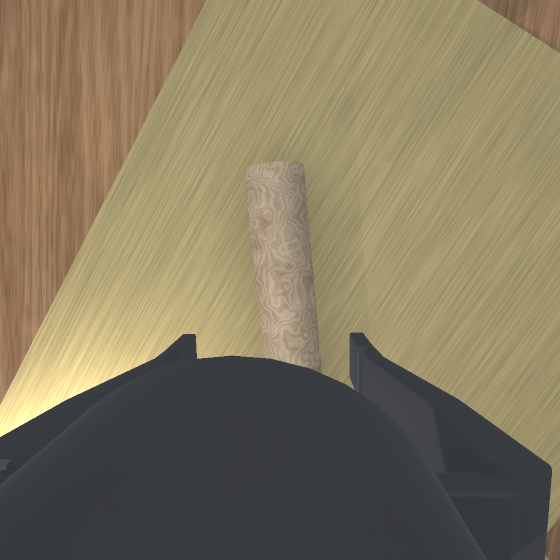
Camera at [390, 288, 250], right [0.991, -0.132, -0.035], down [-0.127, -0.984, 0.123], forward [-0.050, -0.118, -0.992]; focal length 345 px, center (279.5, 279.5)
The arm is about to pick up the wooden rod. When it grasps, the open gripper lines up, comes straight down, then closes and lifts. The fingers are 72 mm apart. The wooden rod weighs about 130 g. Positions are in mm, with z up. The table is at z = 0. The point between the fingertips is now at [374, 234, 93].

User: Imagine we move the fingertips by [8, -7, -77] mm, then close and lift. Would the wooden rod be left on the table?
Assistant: No.
